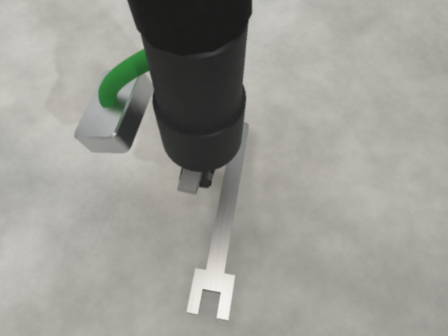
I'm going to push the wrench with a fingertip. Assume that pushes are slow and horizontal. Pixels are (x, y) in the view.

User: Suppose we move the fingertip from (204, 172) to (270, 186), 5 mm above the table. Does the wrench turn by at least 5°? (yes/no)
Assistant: yes
